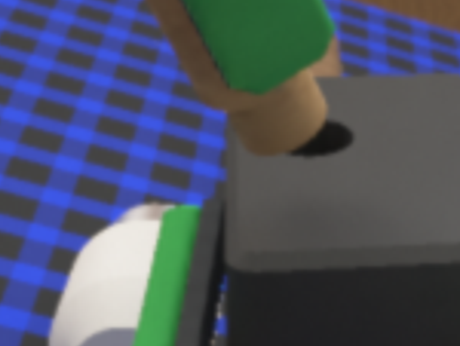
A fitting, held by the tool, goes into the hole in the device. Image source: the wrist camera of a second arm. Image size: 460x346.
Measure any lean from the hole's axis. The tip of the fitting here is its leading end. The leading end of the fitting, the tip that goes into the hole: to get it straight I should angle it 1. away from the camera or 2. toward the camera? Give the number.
2

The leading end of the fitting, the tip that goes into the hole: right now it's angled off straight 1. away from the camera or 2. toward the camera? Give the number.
1

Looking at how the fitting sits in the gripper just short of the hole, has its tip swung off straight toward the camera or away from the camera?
Its tip has swung 11° away from the camera.

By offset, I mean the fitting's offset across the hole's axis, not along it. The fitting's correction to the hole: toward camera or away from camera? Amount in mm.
Away from camera, 11 mm.

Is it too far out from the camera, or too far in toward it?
Too far in toward the camera, 11 mm.

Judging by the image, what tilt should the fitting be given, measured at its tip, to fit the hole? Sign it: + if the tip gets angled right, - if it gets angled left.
-23°

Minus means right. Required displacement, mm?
-2 mm

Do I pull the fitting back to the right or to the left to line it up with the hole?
right

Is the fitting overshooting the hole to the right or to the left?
left
